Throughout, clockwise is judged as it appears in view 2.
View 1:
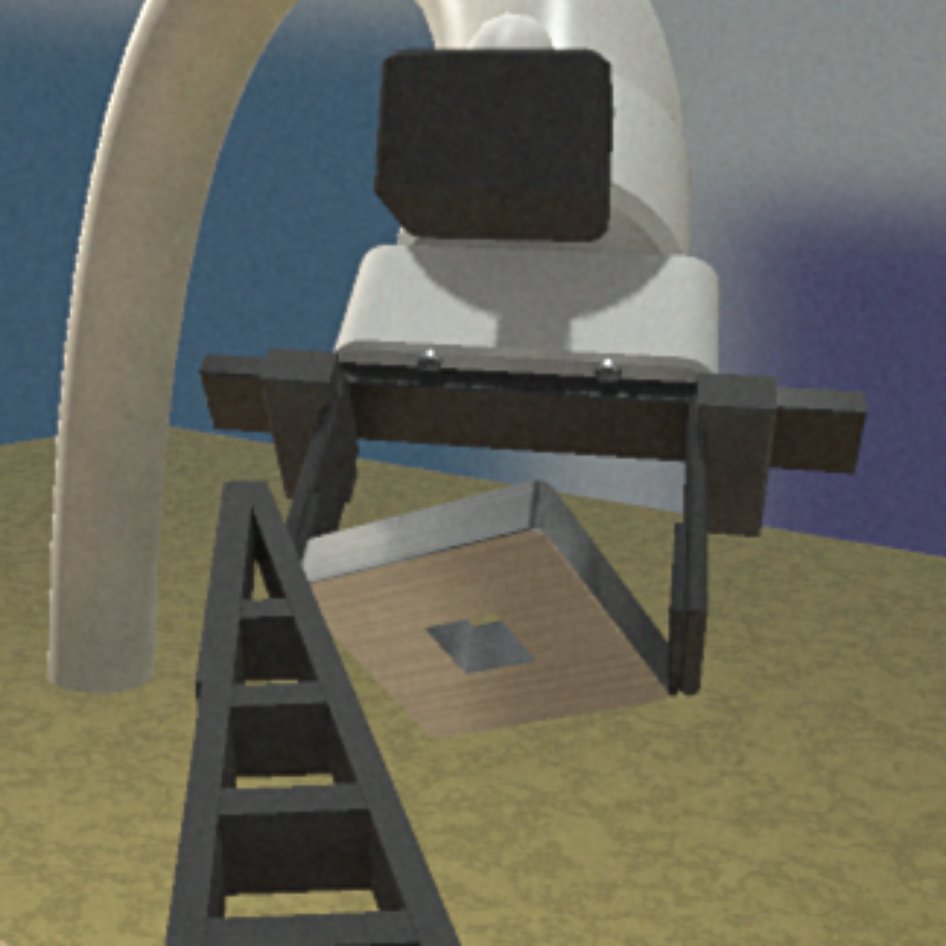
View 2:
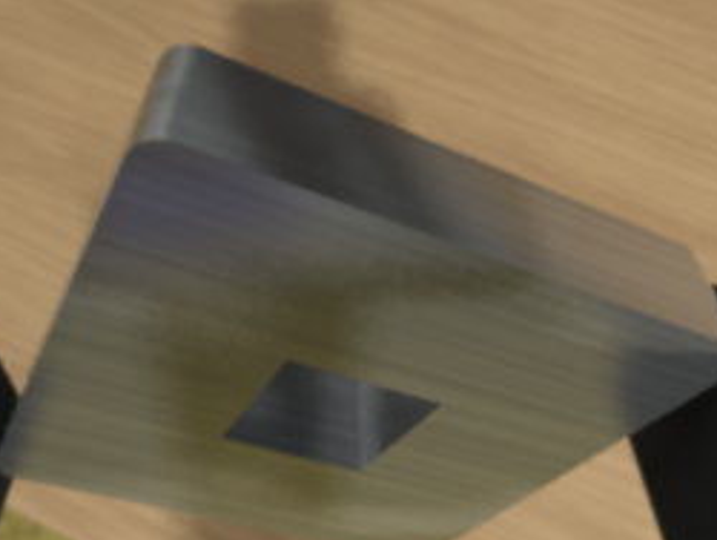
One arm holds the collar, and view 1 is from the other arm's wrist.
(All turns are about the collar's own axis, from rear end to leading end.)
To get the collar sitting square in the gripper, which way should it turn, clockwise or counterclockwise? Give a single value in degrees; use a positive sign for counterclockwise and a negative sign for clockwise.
27
